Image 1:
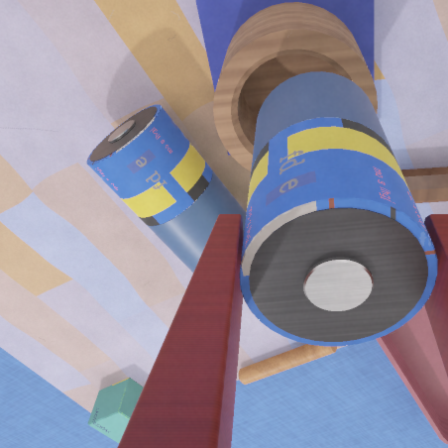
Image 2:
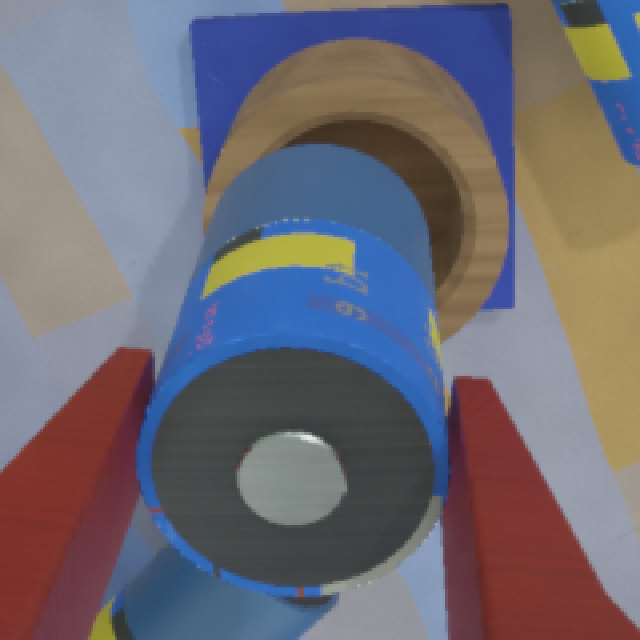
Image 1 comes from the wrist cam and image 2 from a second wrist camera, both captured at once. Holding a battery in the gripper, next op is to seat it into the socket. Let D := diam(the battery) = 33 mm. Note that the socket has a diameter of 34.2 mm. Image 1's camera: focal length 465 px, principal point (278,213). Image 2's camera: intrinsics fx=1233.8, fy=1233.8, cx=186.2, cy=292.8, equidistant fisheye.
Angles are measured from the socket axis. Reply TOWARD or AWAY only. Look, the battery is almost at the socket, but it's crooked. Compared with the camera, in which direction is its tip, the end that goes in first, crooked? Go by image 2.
TOWARD
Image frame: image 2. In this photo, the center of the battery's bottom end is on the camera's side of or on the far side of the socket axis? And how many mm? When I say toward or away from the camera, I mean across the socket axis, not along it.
0.0 mm
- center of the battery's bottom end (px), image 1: (315,130)
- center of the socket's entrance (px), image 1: (295,114)
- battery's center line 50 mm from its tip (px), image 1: (331,242)
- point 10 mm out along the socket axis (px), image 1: (296,129)
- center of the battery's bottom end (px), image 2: (318,249)
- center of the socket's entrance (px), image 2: (355,228)
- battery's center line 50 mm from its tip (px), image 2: (298,421)
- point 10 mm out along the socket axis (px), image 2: (354,251)
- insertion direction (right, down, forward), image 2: [0.14, -0.38, 0.91]
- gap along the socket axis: 10.7 mm
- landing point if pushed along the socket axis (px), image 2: (321,225)
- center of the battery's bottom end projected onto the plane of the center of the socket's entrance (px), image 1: (313,114)
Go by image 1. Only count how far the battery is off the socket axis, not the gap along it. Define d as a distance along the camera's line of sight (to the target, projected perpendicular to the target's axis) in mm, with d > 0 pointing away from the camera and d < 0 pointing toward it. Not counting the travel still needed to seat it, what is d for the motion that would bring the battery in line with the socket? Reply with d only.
-0.8
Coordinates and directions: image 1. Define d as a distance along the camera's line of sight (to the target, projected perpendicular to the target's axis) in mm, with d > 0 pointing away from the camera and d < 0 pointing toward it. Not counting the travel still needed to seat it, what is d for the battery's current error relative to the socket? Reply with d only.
0.8
